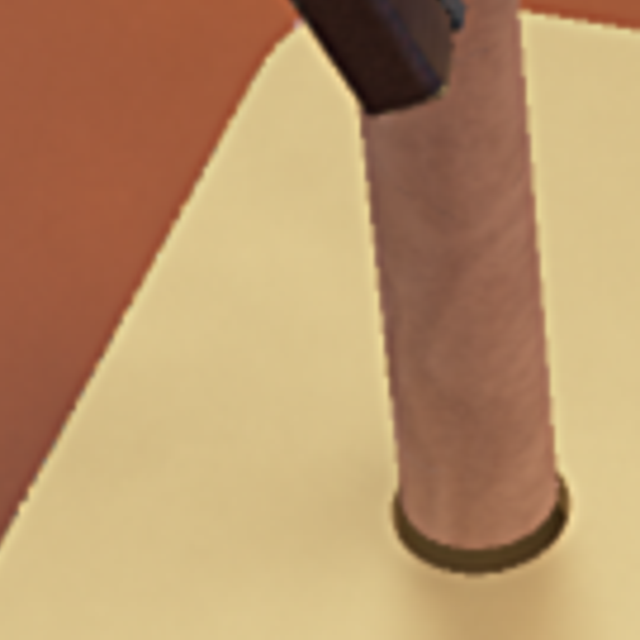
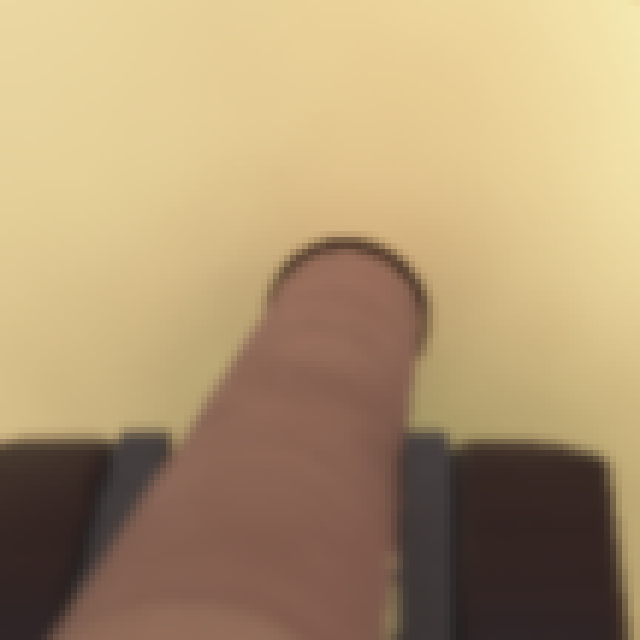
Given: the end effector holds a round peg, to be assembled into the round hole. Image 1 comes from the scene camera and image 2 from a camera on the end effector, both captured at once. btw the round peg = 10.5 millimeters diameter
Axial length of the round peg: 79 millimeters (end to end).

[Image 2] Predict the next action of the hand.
It's lined up and straight, so slide it straight in.
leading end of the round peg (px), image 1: (479,490)
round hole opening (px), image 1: (481,507)
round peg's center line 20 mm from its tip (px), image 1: (458,268)
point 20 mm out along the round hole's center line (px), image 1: (460,287)
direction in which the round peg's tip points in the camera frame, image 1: [0.06, 0.79, 0.62]
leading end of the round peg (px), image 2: (345,322)
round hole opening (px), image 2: (347,318)
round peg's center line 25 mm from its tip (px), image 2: (320,393)
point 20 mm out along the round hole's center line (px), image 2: (328,371)
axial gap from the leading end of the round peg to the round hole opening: 2 mm
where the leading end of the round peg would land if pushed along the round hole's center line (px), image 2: (347,318)
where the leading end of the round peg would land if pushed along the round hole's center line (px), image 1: (481,507)
